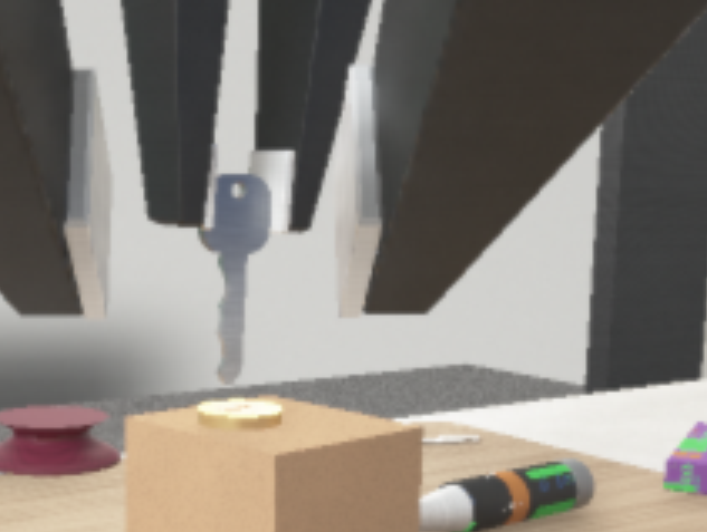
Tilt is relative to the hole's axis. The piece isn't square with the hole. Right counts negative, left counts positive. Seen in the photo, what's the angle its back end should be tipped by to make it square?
1.9°
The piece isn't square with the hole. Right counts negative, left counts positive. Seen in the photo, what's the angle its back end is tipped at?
-1.9°
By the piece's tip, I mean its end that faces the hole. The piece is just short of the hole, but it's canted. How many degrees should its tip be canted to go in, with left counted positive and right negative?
-1.9°
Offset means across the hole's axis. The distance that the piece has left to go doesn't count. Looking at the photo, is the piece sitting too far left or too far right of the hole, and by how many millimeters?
Too far left, 3.2 mm
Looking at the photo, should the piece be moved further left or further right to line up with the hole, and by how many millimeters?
Further right, 3.2 mm
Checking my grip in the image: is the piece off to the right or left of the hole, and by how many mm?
Left, 3.2 mm
